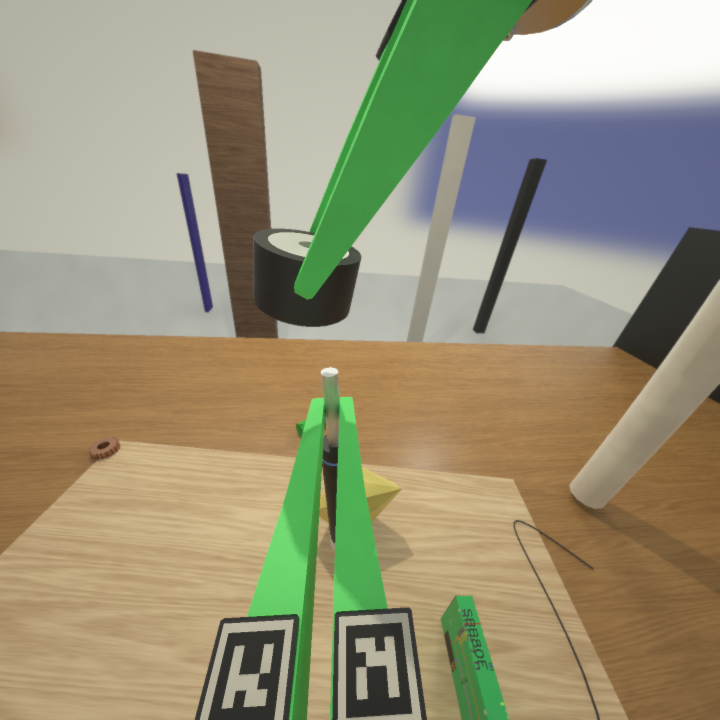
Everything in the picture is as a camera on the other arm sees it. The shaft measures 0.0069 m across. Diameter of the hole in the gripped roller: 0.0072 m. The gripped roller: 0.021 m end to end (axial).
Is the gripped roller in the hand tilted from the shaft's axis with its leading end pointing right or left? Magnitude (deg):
Left, 12.2 deg
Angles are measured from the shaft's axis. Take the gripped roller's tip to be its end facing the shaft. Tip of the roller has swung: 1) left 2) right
1
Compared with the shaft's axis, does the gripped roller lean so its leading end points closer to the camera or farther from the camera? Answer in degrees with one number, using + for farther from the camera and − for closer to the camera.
8.6
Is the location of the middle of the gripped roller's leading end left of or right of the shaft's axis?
Left
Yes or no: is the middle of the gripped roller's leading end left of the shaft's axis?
Yes
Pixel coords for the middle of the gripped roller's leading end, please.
(303, 303)
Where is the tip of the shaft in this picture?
(329, 372)
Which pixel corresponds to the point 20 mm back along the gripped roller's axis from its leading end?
(309, 246)
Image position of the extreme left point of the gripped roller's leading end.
(253, 297)
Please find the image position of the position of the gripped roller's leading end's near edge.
(302, 327)
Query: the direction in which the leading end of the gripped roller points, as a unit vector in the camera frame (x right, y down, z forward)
[-0.22, 0.80, 0.56]
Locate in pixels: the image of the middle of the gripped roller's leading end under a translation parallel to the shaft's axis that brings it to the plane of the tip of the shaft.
(311, 371)
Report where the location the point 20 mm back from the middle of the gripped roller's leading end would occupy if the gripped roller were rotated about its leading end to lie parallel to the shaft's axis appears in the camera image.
(296, 244)
